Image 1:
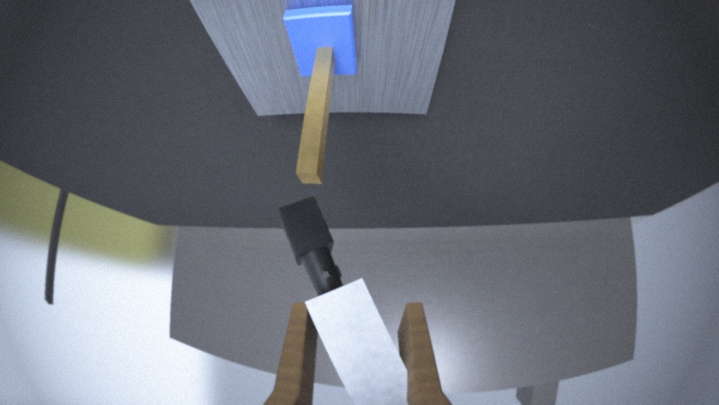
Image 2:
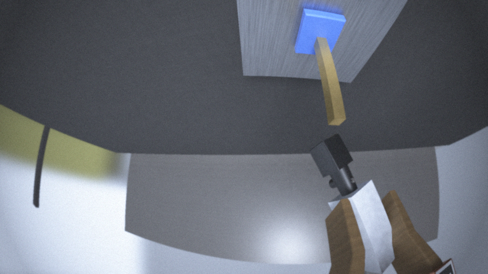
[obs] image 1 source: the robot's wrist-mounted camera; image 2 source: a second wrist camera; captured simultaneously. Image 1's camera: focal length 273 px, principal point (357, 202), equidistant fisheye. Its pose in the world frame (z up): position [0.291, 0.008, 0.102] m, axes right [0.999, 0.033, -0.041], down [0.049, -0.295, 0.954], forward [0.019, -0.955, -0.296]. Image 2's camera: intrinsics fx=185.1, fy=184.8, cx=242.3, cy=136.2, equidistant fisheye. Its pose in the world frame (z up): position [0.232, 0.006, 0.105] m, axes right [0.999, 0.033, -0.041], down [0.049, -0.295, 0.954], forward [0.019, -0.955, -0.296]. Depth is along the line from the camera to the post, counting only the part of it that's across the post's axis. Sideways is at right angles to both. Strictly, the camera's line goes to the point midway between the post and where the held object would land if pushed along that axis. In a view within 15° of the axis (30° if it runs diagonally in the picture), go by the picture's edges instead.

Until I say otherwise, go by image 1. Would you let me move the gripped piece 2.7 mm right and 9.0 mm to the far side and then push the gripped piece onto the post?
No. That move goes the wrong way. Swing the gripped piece's rear end 25° left and 10° to the far side, pivoting on its leading end. Twist it 13° counterclockwise, as seen from its rear end. Shift the gripped piece 2.7 mm right and 9.0 mm to the near side. Then push it straight on.

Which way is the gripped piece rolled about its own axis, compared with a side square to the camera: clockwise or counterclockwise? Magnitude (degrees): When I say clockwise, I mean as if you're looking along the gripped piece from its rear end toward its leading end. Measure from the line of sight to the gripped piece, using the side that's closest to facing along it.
5° clockwise

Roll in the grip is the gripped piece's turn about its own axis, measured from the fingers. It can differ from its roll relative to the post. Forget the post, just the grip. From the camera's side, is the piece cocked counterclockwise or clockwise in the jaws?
clockwise

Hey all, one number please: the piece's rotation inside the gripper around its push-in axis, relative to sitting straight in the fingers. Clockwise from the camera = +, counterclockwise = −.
10°

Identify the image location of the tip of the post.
(309, 178)

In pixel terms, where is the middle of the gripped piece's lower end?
(297, 210)

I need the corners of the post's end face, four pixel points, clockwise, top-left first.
(295, 173), (316, 173), (321, 183), (302, 183)

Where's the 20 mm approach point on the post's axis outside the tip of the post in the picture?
(302, 245)

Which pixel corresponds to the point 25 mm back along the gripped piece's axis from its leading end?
(327, 283)

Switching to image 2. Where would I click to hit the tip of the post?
(336, 122)

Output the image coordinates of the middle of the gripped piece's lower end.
(323, 142)

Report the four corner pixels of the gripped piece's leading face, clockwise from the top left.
(308, 151), (322, 140), (338, 132), (324, 143)

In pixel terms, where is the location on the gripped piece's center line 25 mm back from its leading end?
(346, 185)

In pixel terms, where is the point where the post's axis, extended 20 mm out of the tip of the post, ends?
(341, 163)

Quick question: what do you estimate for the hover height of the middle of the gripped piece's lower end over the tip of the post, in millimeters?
7.9

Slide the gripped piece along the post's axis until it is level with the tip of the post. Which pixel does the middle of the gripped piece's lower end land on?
(321, 127)

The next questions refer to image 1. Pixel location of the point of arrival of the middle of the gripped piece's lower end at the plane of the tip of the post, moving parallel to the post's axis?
(299, 187)
